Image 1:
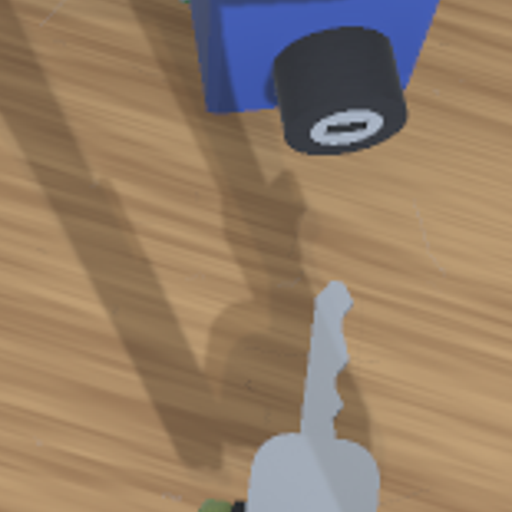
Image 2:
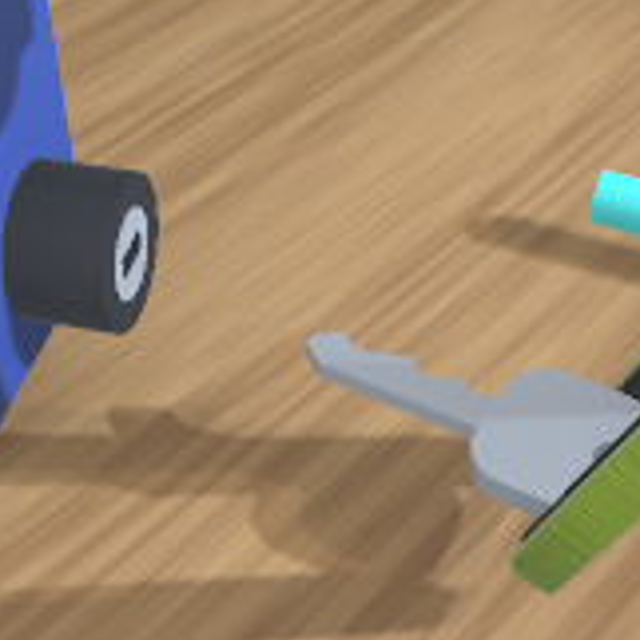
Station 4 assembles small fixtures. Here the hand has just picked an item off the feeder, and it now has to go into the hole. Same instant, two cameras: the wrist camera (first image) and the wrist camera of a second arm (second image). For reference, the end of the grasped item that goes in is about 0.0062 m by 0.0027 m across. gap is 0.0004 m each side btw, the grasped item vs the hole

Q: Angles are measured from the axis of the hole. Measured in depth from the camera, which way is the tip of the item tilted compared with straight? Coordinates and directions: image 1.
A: Away from the camera

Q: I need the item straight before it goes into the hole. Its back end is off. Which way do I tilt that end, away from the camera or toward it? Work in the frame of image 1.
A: Away from the camera.

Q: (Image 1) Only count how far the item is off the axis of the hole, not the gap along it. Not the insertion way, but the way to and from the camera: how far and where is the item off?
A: 4.3 mm too far from the camera

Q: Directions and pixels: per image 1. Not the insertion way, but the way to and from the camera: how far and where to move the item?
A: 4.3 mm closer to the camera

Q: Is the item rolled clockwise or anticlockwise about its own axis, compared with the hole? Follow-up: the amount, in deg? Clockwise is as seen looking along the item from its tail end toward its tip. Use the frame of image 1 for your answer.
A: Unclear from this view: probably between 3° clockwise and 26° anticlockwise. I'd look again from closer, or from another side.

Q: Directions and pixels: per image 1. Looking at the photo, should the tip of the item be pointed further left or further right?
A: It should be pointed further left.

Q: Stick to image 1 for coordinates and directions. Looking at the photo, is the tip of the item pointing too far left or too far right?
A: It's pointing too far right.

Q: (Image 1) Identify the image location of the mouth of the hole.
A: [346, 127]

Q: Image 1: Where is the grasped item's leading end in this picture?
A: [337, 284]

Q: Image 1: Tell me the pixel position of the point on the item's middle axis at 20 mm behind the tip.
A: [323, 406]

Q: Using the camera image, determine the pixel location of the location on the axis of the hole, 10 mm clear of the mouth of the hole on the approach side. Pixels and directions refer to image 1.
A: [358, 182]

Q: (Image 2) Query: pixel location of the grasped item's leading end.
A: [311, 345]

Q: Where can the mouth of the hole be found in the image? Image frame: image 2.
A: [131, 254]

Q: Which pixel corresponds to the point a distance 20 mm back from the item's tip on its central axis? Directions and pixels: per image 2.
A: [453, 403]

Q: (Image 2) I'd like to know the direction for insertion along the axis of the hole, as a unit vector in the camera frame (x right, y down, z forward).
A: [-0.97, -0.17, 0.15]

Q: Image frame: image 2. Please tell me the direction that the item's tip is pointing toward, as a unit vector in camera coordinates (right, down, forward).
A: [-0.87, -0.38, 0.32]

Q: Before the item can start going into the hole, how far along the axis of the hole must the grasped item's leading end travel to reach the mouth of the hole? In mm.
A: 24.9 mm

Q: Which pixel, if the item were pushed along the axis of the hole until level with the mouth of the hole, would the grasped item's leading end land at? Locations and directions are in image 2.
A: [122, 315]

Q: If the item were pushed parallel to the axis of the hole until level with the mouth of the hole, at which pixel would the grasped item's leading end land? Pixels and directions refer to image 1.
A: [310, 146]
